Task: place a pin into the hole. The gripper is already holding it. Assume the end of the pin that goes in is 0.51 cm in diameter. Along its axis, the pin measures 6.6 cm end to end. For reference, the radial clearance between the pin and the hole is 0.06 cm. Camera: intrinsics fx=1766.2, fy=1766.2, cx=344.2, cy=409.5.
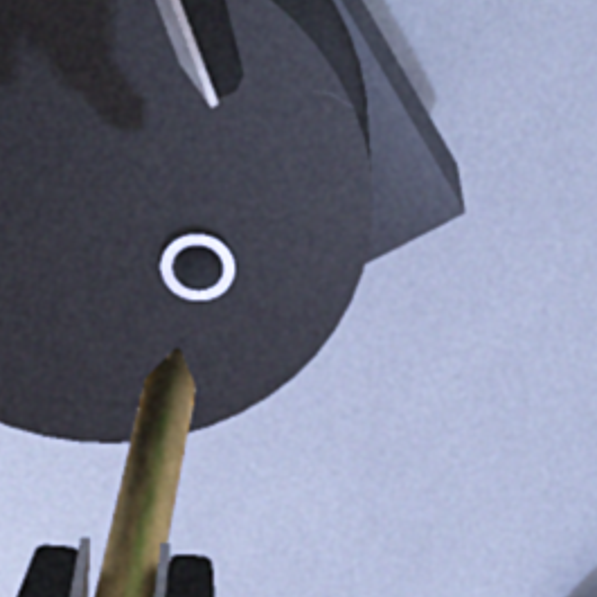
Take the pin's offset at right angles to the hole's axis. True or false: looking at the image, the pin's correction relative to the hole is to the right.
True

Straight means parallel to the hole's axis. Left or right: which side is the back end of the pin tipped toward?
Left

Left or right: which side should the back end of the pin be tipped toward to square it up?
Right

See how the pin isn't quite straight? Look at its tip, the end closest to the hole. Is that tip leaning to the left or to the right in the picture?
Right

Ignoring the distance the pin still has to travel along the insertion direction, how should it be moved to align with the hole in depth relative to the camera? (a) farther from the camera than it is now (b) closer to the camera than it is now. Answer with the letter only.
a

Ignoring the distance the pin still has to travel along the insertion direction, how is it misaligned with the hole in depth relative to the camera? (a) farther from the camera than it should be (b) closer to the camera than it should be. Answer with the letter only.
b

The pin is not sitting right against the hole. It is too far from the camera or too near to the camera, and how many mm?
Too near to the camera, by 6.8 mm.
